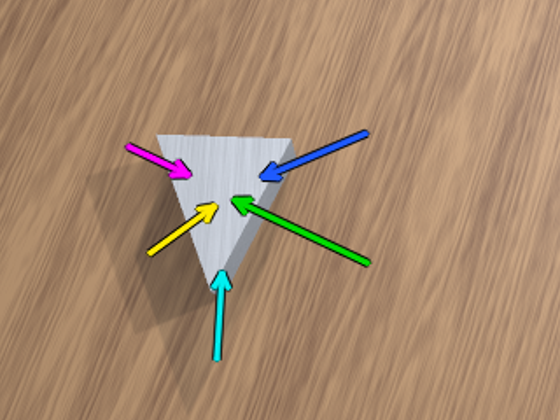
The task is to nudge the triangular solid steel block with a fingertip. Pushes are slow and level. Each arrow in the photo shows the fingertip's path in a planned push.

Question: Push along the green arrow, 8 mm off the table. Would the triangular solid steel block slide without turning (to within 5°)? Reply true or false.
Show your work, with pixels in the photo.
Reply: The push goes from (367, 262) to (234, 200).
In the photo, it goes mostly left.
The center of mass is at (224, 194).
The push's line passes through the center of mass.
Pushing left, through the center of mass, slides it with almost no turn.
Answer: true
